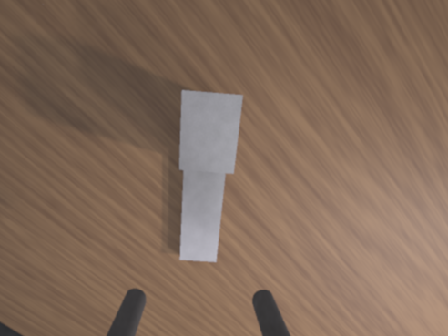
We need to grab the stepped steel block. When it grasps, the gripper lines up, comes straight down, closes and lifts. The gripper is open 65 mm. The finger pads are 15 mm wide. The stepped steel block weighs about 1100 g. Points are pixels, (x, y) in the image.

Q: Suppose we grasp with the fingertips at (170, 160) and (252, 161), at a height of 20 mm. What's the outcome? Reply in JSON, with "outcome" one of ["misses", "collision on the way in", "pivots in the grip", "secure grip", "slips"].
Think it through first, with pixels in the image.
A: Way in: clear.
The fingers overlap it by 43 mm from their tips.
Width at the pads: 35 mm
Once gripped, the pads press on it head-on.
Weight: about 1100 g
Center of mass: (205, 159), 2 mm horizontally from the middle of where it's gripped
The pads can hold that.
Answer: {"outcome": "secure grip"}
